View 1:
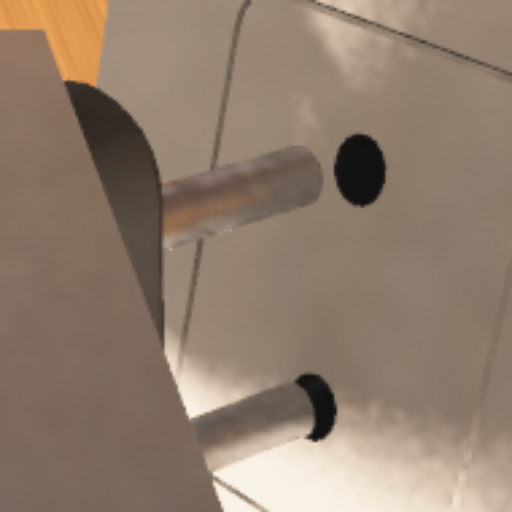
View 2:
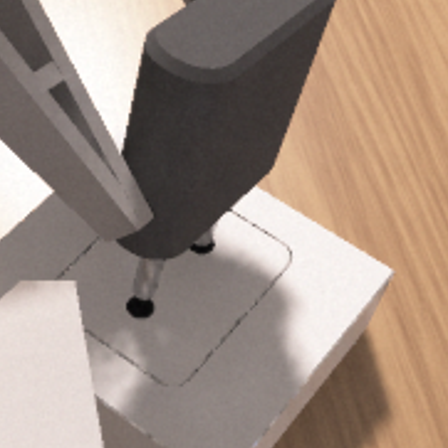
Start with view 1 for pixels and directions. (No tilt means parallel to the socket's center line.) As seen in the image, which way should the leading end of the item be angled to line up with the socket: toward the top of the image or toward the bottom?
bottom

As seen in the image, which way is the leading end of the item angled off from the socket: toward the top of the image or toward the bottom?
top

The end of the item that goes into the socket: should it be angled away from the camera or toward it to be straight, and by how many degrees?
Away from the camera, 5°

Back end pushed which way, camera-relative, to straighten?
Toward the camera.

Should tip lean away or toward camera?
away
